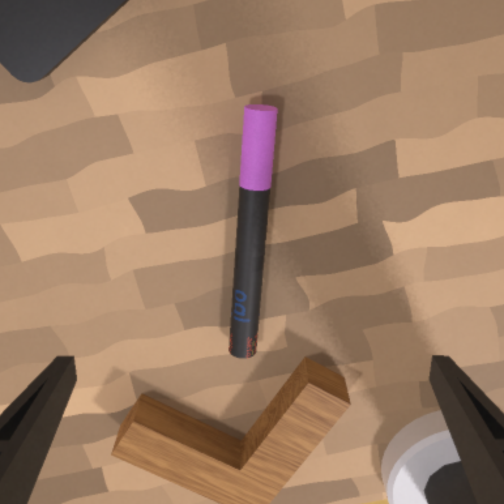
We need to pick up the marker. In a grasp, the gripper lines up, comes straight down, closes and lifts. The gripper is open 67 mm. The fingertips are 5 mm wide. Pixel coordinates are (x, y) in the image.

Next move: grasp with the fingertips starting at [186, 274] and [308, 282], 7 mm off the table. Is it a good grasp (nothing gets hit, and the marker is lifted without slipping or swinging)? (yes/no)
yes
